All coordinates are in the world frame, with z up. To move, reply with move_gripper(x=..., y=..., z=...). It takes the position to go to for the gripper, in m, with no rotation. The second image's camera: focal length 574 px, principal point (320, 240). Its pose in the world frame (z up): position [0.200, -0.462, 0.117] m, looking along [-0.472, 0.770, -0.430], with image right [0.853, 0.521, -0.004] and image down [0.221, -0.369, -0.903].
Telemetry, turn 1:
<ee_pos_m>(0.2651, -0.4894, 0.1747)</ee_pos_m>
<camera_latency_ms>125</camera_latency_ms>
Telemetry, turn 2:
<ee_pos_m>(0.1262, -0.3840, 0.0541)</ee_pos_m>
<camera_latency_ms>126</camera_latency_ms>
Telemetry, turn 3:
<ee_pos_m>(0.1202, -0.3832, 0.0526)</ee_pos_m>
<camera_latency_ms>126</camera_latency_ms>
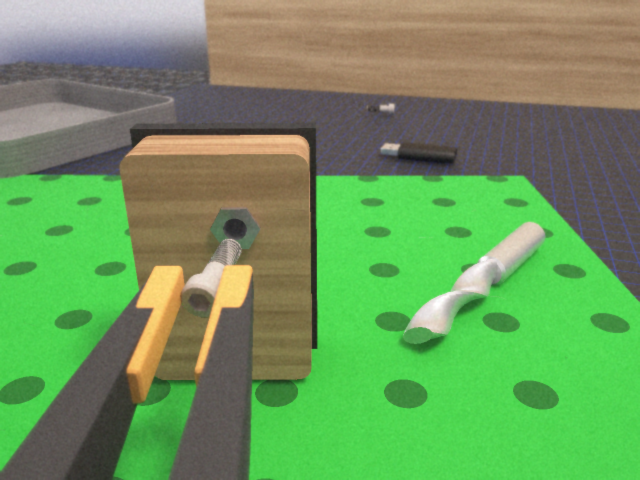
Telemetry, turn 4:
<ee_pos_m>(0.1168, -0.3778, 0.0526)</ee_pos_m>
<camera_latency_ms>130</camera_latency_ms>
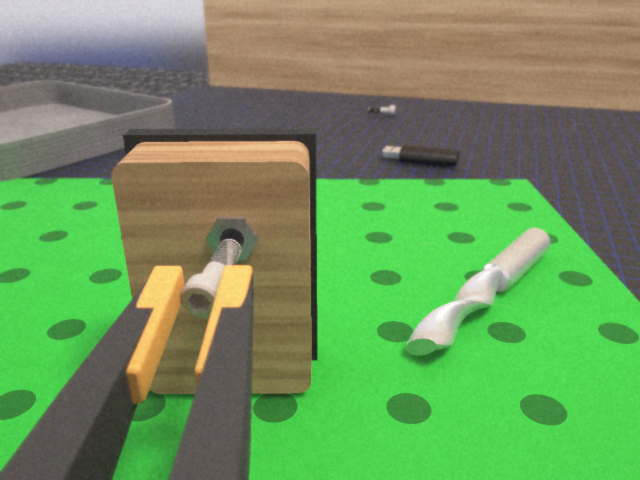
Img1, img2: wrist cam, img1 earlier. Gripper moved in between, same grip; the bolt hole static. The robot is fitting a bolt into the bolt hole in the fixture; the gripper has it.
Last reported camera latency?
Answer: 130 ms
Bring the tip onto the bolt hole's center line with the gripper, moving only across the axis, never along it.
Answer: move_gripper(x=0.1167, y=-0.3778, z=0.0536)
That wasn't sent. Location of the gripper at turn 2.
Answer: (0.1262, -0.3840, 0.0541)
